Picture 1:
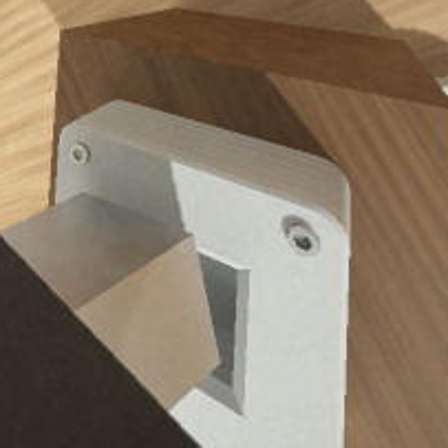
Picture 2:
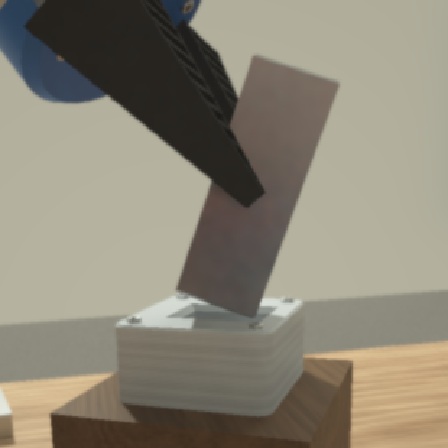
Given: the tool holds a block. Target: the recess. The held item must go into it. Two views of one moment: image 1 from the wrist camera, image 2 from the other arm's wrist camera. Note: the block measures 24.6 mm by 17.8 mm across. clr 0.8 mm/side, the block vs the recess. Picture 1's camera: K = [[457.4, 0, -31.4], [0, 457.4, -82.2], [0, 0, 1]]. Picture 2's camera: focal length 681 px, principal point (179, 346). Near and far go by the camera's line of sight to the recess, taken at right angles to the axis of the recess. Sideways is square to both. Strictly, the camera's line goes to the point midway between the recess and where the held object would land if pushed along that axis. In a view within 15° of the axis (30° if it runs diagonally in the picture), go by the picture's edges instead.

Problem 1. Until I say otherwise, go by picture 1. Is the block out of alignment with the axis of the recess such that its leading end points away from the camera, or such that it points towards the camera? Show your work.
Leading end at (144, 262)
10 mm back along its center line: (105, 288)
If it were straight, that would be at (123, 292)
The difference has a component of 12.9 px away from the camera
At about 5.19 px/mm, that's 12.9 / 5.19 = 2.5 mm
Its tail end leans asin(2.5 / 10) = 14° that way, so its leading end points towards the camera
Answer: Towards

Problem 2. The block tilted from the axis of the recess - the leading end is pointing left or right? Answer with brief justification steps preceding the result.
Leading end at (144, 262)
10 mm back along its center line: (105, 288)
If it were straight, that would be at (123, 292)
The difference has a component of 18.2 px left
At about 7.71 px/mm, that's 18.2 / 7.71 = 2.4 mm
Its tail end leans asin(2.4 / 10) = 14° that way, so its leading end points right
Answer: Right

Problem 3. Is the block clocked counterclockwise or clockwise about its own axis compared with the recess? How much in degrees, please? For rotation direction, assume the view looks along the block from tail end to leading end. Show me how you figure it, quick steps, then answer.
Across its leading end, its midline runs from (135, 213) to (154, 313)
Matched to the recess, that would run from (144, 218) to (145, 307)
So it's rolled about 14° counterclockwise
Answer: Counterclockwise, 14°

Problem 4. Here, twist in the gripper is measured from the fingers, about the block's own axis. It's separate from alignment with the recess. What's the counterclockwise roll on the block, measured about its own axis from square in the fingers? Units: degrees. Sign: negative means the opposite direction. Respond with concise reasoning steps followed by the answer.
Across its leading end, its midline runs from (135, 213) to (154, 313)
Square in the fingers, that would run from (144, 218) to (145, 307)
So it's rolled about 14° counterclockwise
Answer: 14

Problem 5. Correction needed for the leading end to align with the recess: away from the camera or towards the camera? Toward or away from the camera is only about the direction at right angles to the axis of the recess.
Away

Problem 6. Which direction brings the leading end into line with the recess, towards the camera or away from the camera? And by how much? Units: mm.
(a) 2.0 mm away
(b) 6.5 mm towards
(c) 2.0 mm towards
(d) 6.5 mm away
d

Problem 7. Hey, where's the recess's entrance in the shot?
(152, 292)

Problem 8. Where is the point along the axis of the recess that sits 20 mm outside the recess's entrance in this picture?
(108, 362)

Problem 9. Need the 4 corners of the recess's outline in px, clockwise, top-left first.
(89, 207), (235, 275), (230, 396), (83, 306)

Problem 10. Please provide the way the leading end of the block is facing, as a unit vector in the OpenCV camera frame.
[0.85, -0.03, 0.52]

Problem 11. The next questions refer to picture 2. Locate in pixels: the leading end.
(216, 301)

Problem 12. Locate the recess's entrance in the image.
(223, 312)

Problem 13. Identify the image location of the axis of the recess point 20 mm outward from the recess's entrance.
(222, 248)

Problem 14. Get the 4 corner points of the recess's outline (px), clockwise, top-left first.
(173, 316), (195, 304), (271, 307), (255, 320)

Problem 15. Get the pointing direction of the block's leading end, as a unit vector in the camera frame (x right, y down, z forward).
[-0.31, 0.92, 0.23]

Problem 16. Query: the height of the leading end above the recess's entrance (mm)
4.6 mm

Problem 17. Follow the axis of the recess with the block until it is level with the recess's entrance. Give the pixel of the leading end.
(216, 316)

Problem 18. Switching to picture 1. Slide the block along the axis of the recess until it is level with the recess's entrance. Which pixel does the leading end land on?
(153, 250)

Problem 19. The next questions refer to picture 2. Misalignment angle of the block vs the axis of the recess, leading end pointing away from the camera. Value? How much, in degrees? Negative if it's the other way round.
-1

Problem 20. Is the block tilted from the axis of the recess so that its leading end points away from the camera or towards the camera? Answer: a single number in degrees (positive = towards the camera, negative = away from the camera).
1
